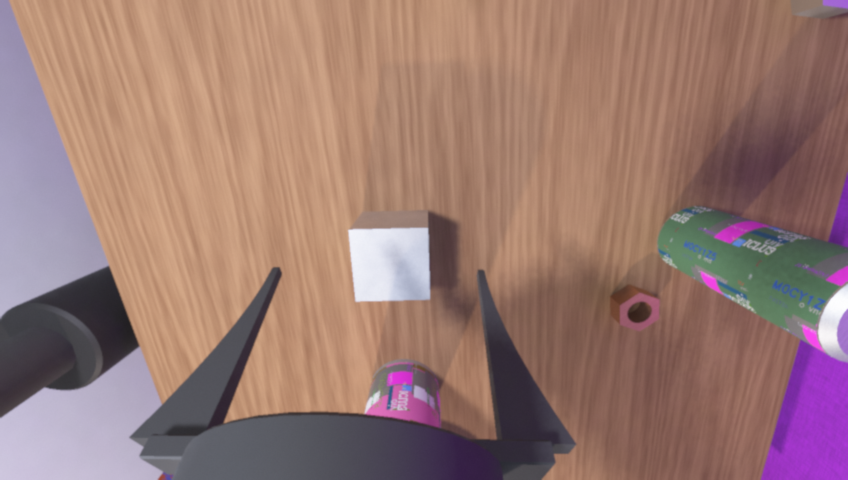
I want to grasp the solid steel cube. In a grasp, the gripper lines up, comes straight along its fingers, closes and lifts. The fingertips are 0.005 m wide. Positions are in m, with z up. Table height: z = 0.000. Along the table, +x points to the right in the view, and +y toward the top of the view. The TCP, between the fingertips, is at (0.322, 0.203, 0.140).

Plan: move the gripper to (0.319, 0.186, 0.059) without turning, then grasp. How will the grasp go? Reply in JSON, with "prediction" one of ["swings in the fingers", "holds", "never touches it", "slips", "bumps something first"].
{"prediction": "never touches it"}

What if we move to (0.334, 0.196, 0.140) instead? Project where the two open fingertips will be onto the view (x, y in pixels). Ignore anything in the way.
(310, 285) and (504, 287)

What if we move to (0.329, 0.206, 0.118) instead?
(311, 247) and (485, 250)

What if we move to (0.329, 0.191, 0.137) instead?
(303, 293) and (491, 295)

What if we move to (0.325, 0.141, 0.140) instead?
(303, 388) and (477, 391)
